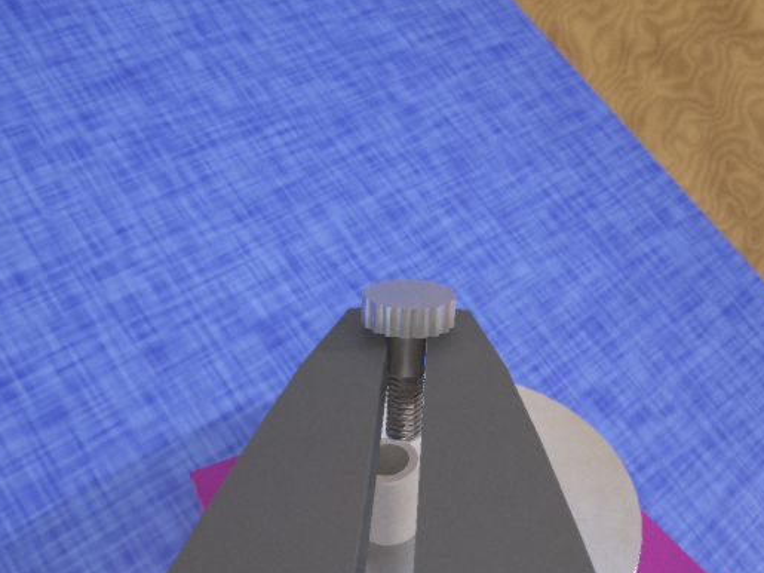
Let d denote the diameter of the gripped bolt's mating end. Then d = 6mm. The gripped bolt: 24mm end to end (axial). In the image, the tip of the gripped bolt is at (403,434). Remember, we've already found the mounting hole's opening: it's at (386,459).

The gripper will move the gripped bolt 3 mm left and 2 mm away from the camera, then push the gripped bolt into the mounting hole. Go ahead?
Not yet. Swing the gripped bolt's back end 3 degrees left and 13 degrees towards the camera, pivoting on its tip. Then make that move, and guide it straight in.

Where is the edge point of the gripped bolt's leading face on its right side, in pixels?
(421,434)

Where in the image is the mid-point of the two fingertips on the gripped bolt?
(410,325)

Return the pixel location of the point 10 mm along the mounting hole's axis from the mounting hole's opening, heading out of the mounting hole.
(385,413)

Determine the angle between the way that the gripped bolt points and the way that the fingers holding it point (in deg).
103 degrees

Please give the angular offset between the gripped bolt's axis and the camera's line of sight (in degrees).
61 degrees

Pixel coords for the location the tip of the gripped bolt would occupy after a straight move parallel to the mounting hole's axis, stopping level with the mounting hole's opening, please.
(404,468)

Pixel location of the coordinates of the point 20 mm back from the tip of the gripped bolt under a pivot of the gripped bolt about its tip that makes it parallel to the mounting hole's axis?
(401,331)
